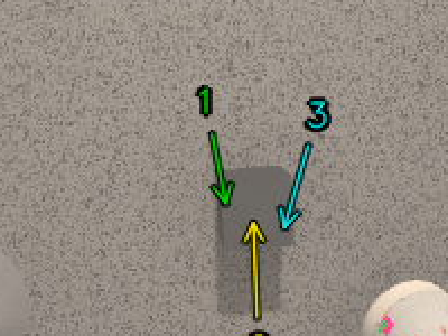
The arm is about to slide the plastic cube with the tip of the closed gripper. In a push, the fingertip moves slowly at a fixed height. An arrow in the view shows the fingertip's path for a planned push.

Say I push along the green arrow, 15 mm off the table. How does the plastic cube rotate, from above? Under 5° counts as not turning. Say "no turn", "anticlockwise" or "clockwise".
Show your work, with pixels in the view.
The push goes from (211, 133) to (225, 203).
In the view, it goes mostly down.
The center of mass is at (253, 206).
The push's line passes left of the center of mass.
Pushing down, left of the center of mass, turns it counterclockwise.
Answer: anticlockwise
